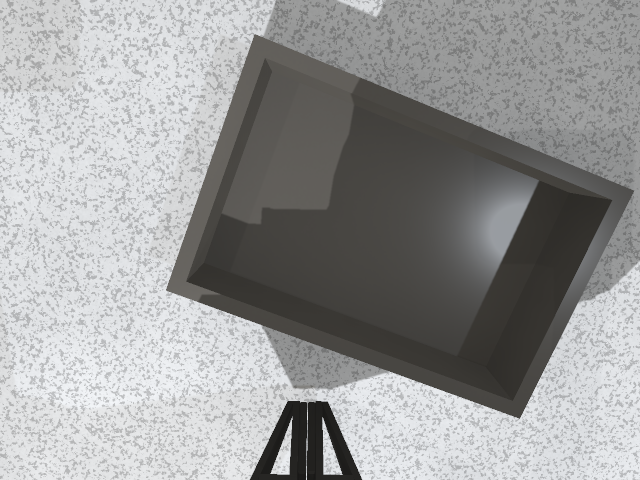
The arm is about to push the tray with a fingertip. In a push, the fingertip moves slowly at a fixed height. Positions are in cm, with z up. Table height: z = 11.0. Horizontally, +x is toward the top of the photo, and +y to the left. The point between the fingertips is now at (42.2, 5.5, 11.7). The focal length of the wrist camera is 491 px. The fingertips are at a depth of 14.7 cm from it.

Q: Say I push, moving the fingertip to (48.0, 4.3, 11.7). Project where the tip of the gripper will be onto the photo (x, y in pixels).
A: (349, 215)

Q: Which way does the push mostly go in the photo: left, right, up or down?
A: up

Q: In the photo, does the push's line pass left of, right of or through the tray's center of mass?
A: Left of it

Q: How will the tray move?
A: It slides, and turns clockwise by about 15° (seen from above).
